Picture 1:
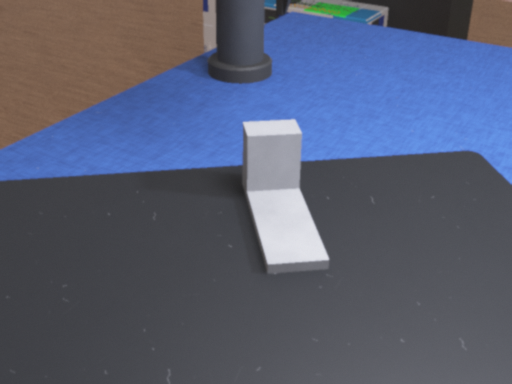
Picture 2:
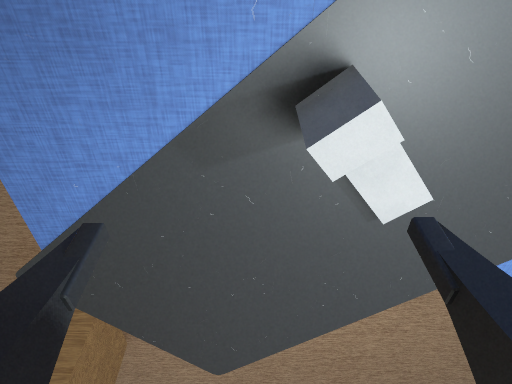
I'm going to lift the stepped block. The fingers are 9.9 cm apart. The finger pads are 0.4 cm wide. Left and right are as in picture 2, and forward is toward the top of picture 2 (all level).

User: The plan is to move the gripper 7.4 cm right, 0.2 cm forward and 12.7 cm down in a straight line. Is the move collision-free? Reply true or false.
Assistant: true
